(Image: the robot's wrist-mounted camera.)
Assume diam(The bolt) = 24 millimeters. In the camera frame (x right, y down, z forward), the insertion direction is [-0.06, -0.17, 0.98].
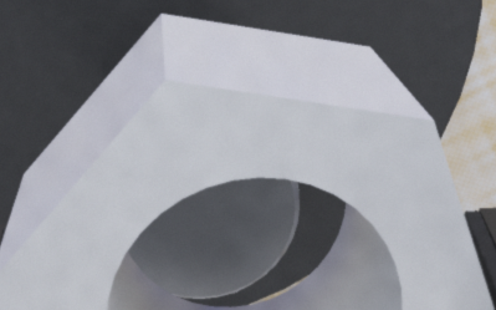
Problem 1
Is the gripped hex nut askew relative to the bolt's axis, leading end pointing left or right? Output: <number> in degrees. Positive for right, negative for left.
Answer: -1
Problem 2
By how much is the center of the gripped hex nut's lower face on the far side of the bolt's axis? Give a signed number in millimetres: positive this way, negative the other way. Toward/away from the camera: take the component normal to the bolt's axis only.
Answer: -4.2
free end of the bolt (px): [201, 211]
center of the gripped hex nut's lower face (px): [232, 201]
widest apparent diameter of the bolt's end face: 188 px
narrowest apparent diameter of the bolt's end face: 173 px
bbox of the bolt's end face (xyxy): [107, 122, 294, 296]
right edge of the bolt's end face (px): [294, 199]
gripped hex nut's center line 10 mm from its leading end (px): [242, 250]
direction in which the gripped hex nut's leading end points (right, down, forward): [-0.08, -0.17, 0.98]
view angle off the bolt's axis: 28°
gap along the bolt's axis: 6.5 mm
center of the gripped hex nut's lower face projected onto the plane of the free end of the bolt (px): [228, 173]
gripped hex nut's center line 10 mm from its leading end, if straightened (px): [240, 251]
